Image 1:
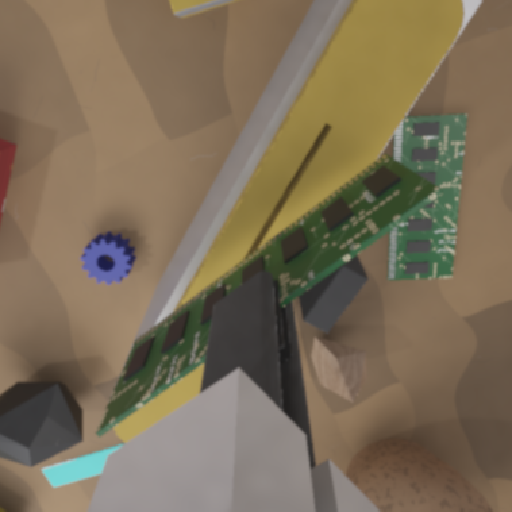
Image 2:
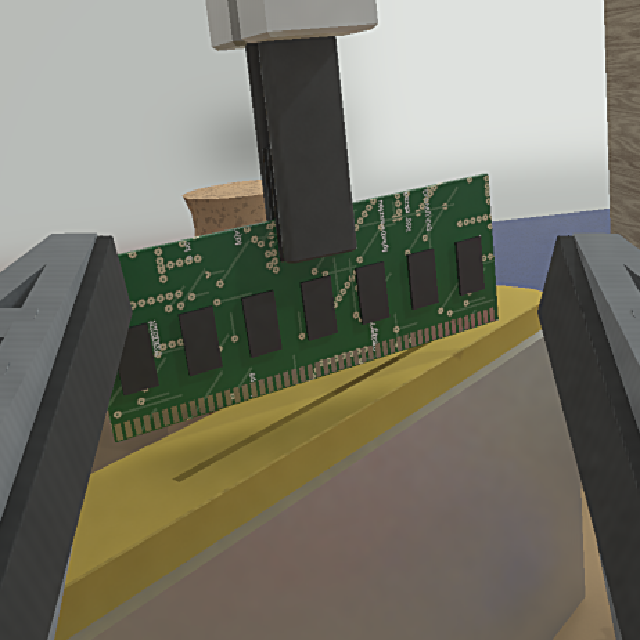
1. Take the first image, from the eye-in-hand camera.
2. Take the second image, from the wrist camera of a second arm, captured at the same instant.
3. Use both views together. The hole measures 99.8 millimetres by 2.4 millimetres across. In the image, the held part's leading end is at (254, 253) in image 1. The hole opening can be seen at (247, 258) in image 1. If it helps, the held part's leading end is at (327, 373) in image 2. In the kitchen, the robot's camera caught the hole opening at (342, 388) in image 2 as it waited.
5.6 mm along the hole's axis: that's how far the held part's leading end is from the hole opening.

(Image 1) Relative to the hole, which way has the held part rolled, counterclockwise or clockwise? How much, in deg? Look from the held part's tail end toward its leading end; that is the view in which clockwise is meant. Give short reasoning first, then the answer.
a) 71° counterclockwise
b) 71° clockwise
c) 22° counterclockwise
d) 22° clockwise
Across its leading end, its midline runs from (143, 336) to (379, 160)
Matched to the hole, that would run from (186, 367) to (334, 120)
So it's rolled about 22° clockwise
So: d
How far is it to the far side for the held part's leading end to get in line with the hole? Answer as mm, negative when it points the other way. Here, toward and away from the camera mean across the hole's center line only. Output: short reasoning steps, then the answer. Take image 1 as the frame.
Image 1: leading end at (254, 253), hole at (247, 258)
Image 2: leading end at (327, 373), hole at (342, 388)
Let g be the gap along the axis, d the offset away from image 1's camera, and s the offset to the right in image 1
s ≈ 2.1 mm
In image 1 it looks -1.5 mm out along the axis: 0.45 g + 0.89 d - 0.01 s = -1.5
In image 2 it looks 3.7 mm out along the axis: 0.92 g + 0.37 d + 0.1 s = 3.7
Solving: g = 5.6 mm, d = -4.5 mm
So: 4.5
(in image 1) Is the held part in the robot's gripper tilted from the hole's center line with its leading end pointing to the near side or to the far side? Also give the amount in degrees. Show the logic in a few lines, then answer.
If it were straight, the held part would be seen about 26° from end-on
It's seen about 24° from end-on
Its tail end leans 26 - 24 = 2° to the near side, so its leading end points to the far side
So: Far side, 2°
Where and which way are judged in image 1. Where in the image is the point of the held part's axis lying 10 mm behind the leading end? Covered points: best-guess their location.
(254, 267)
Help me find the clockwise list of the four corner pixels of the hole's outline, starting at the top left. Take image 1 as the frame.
(322, 128), (329, 132), (185, 366), (179, 363)
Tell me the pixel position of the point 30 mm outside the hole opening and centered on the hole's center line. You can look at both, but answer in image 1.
(245, 310)
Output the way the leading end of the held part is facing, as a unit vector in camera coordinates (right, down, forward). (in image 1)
[0.00, -0.26, 0.97]
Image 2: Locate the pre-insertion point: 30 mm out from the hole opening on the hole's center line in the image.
(329, 267)
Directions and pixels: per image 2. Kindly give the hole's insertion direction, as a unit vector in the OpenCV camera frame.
[0.10, 0.97, 0.21]
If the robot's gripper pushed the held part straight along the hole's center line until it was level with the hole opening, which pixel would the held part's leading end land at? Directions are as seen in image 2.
(329, 396)
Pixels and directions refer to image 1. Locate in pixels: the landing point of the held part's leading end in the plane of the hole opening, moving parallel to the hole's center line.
(254, 245)
